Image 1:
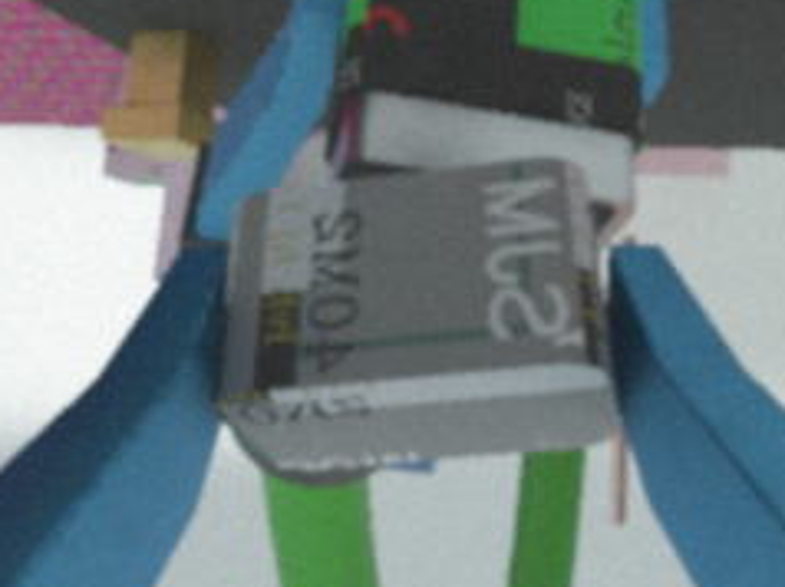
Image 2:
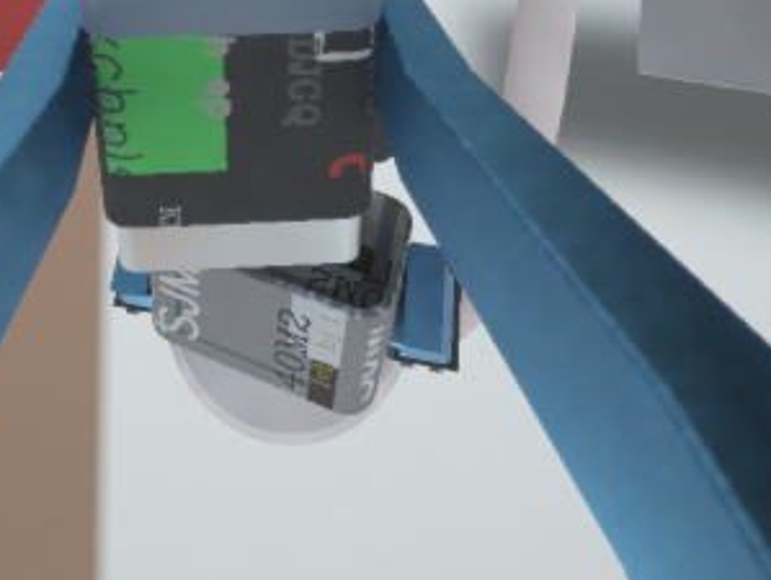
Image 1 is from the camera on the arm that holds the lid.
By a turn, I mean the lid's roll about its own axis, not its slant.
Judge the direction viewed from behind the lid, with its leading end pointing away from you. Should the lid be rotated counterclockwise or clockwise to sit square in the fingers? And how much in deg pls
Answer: 12 degrees clockwise
